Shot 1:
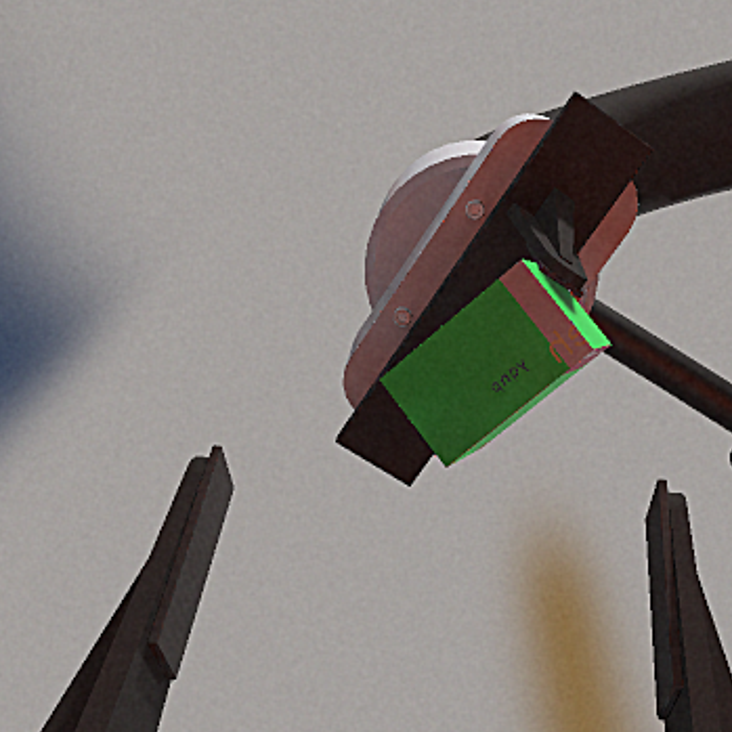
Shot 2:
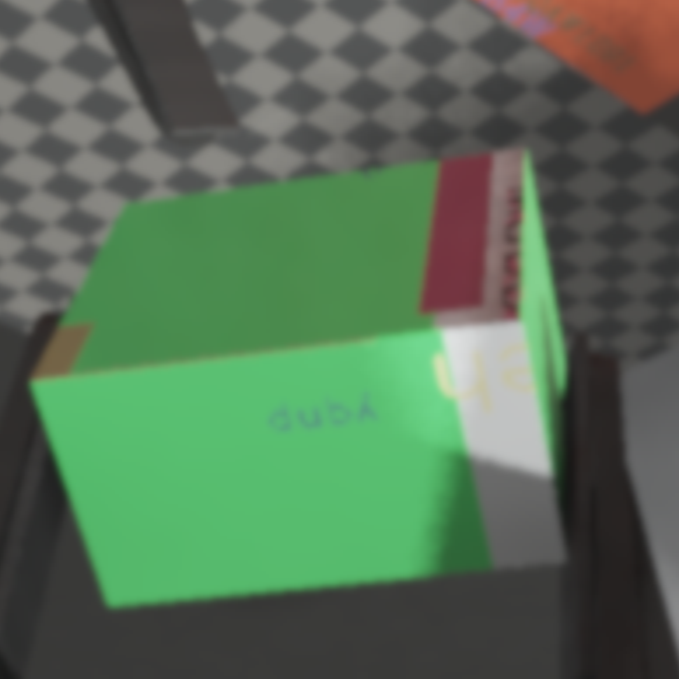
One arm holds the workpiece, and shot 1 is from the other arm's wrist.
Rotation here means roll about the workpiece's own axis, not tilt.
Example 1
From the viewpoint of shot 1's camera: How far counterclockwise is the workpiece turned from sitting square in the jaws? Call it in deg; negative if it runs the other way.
-14

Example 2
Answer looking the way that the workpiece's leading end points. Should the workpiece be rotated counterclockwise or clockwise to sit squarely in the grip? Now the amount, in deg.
14° clockwise

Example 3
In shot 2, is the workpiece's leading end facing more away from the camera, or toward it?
away

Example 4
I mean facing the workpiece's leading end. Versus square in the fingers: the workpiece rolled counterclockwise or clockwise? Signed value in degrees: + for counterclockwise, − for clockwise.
-14

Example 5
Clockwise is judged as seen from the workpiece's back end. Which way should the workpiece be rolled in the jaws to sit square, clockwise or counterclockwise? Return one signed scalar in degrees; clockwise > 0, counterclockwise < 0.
+14
